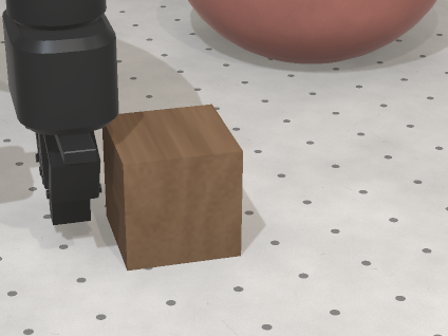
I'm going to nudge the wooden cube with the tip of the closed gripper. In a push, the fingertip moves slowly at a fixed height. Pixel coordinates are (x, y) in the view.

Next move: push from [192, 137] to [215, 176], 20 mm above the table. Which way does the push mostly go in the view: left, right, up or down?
down

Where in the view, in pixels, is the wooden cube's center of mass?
[170, 185]

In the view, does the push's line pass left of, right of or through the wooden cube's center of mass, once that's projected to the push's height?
Right of it

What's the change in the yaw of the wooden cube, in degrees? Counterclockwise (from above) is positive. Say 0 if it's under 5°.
-39
